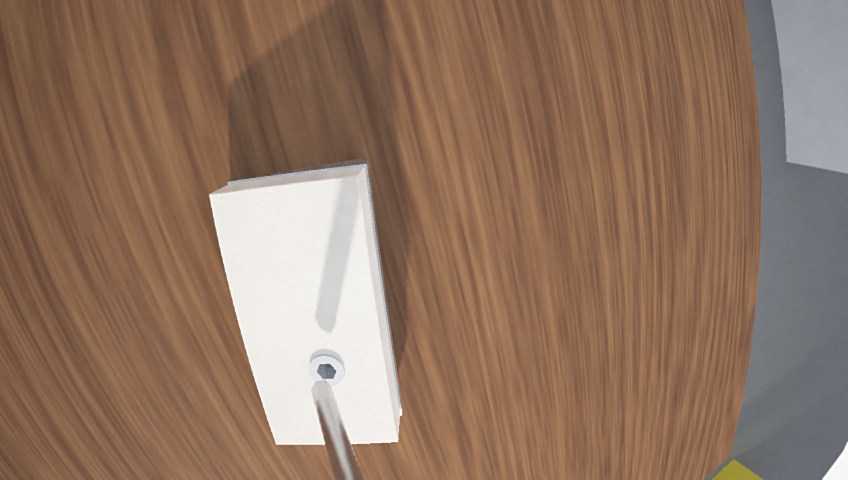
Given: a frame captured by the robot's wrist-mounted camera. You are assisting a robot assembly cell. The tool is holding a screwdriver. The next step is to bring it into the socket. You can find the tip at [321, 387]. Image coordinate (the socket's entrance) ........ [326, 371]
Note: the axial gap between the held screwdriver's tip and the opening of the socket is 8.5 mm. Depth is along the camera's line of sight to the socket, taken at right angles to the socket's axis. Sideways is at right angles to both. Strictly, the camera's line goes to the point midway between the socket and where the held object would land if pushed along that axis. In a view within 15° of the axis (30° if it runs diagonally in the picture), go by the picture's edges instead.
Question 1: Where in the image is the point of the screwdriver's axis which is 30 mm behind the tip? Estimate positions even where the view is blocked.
[339, 447]
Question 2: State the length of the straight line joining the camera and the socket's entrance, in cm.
15.4 cm
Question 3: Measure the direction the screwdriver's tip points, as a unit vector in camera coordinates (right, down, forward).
[-0.34, -0.24, 0.91]
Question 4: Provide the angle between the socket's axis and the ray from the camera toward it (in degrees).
35.1 degrees
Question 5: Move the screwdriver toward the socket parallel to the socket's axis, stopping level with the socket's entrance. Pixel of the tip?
[325, 372]
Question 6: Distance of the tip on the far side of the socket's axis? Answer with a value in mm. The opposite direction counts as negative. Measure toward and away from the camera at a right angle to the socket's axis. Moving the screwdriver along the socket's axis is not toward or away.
0.5
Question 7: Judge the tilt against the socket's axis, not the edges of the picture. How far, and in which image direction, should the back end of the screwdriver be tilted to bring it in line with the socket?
17.4° to the left
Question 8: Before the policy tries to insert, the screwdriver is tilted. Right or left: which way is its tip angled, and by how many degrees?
Left, 17.4 degrees
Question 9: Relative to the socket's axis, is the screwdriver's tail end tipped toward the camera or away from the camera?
toward
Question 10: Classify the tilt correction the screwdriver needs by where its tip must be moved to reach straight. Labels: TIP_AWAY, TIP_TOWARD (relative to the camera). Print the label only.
TIP_TOWARD
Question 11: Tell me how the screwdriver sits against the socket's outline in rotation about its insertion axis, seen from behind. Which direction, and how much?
Clockwise, 5.3 degrees
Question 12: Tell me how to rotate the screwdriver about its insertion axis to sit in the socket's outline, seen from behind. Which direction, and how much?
Counterclockwise, 5.3 degrees
